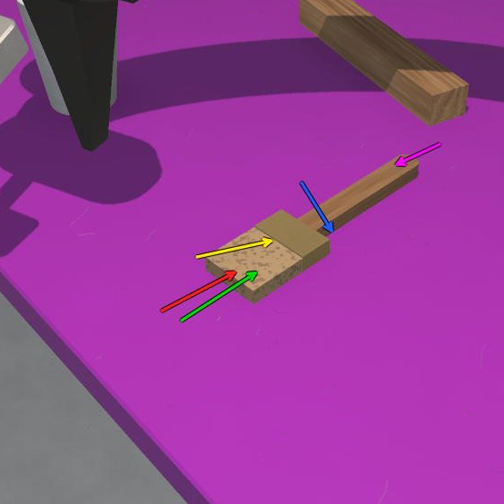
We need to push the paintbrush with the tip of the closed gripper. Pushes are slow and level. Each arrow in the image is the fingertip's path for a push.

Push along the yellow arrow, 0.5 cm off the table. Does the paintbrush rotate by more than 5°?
Yes
